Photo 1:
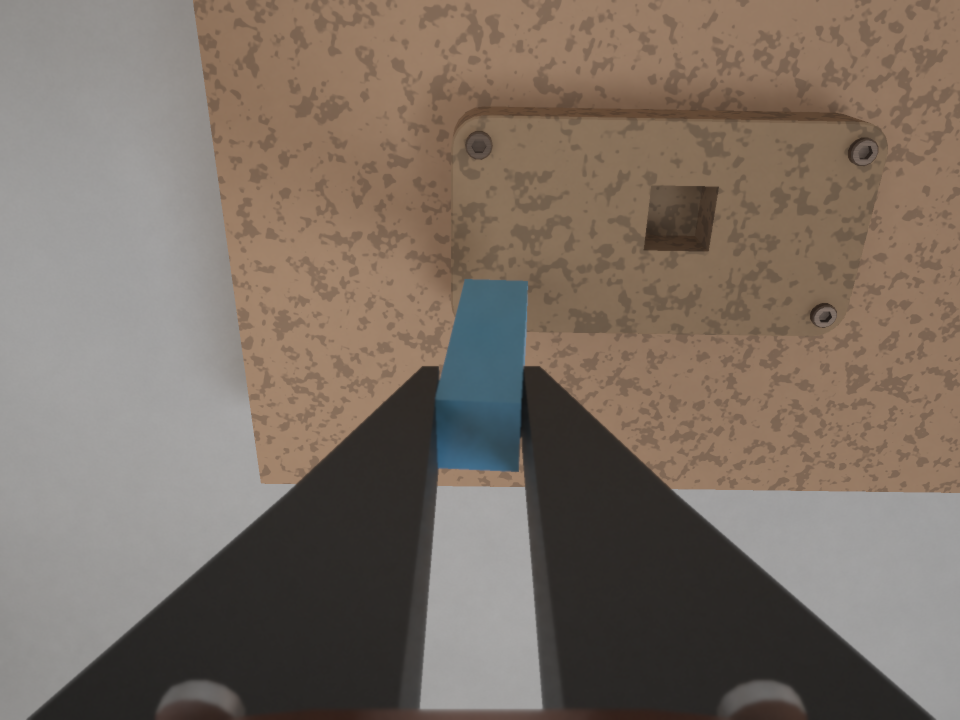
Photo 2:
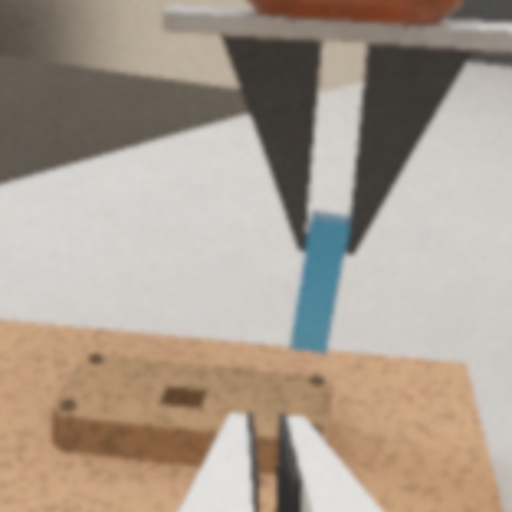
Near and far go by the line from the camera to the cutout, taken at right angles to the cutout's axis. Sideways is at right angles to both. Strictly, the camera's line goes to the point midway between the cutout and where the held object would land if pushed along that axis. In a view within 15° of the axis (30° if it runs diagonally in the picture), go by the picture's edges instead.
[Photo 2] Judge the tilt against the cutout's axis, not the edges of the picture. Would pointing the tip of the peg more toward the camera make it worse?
Yes

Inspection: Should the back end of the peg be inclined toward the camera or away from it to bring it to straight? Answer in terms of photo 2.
The back end should be inclined 3° toward the camera.

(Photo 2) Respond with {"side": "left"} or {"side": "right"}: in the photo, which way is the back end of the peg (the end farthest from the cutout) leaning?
{"side": "right"}

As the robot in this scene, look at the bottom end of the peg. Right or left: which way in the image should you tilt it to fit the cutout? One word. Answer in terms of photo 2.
right

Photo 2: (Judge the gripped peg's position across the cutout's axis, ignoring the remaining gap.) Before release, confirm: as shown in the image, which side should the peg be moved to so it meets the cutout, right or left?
Left

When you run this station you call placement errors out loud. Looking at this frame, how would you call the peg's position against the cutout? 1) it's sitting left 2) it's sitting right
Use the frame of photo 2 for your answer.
2

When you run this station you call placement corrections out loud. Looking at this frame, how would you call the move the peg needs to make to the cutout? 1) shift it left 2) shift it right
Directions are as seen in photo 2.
1

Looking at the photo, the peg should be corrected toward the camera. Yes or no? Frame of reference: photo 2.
Yes
